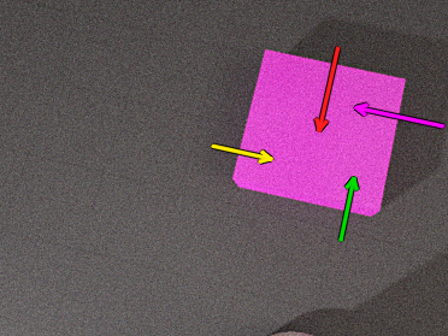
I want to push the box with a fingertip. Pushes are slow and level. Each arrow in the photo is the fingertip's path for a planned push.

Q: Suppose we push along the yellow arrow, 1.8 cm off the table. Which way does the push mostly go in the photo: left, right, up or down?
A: right

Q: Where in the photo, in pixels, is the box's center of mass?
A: [319, 134]

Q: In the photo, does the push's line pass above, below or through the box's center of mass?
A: Below it

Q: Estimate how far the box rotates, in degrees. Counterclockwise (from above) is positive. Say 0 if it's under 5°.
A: 9
